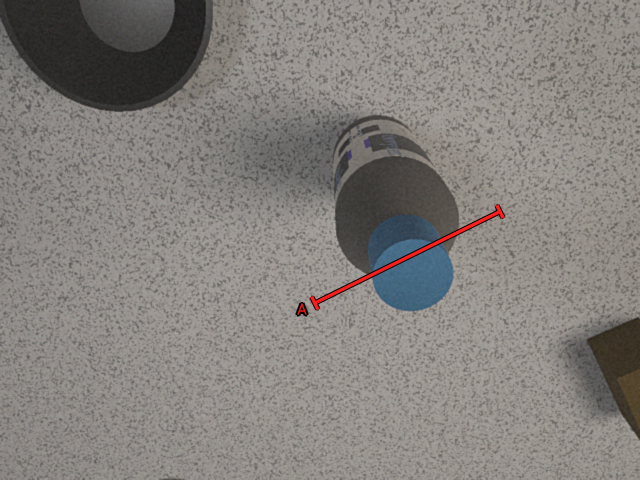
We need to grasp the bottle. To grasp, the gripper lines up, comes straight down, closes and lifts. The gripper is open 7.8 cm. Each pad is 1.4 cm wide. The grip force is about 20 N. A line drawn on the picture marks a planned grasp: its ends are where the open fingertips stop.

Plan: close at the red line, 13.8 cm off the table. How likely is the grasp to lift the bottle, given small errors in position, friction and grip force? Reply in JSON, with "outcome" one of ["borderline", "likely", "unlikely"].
{"outcome": "likely"}
